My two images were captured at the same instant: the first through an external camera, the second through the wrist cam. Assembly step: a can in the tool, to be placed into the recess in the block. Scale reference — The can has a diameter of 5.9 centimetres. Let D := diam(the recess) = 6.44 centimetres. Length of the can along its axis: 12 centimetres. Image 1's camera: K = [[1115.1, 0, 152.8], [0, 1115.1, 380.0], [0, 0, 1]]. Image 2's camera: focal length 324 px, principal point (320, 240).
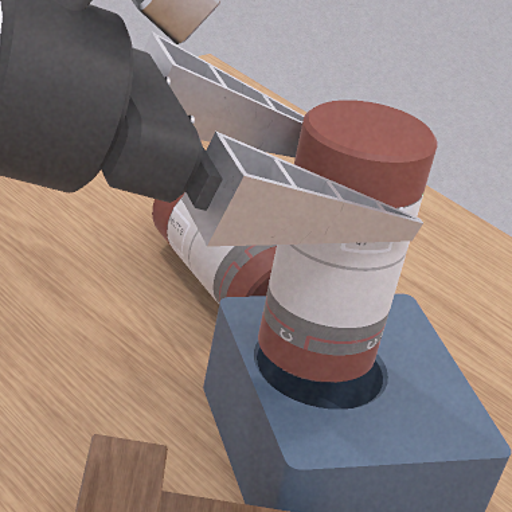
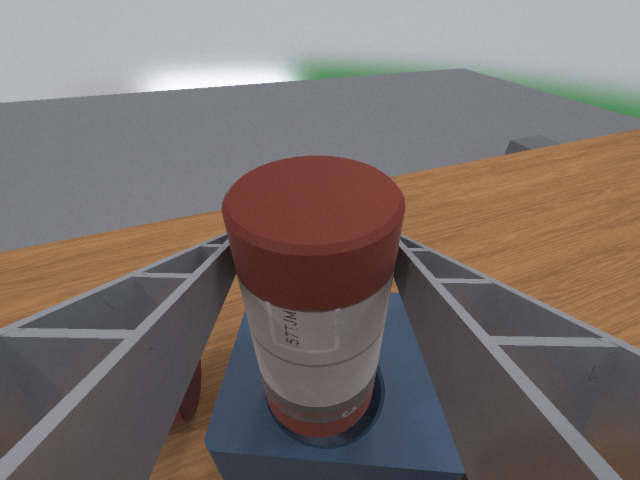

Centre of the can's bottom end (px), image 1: (315, 348)
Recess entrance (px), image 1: (320, 364)
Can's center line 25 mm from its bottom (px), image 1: (326, 307)
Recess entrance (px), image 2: (325, 382)
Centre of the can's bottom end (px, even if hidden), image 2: (319, 380)
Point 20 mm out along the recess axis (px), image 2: (326, 363)
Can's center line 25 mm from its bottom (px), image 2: (318, 355)
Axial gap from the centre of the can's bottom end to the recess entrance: 7.4 mm
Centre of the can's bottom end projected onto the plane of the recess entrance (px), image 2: (318, 387)
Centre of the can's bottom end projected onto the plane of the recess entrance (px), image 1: (312, 360)
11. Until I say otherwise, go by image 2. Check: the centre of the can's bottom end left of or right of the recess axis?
Left
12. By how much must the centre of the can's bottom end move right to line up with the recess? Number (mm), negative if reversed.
3.5
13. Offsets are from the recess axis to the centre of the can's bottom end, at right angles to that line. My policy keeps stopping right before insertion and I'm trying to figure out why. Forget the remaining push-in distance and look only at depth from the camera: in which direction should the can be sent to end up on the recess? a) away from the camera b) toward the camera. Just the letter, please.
a
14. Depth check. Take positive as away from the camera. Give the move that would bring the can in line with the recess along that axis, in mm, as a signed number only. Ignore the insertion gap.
+3.2
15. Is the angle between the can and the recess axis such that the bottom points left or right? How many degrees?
2.0° right
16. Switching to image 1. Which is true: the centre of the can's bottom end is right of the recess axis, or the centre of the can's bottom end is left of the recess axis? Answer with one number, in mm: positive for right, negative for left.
-4.4
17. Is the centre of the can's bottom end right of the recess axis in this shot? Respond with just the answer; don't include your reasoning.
No
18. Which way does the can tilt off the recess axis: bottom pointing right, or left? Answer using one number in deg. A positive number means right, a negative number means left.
1.0
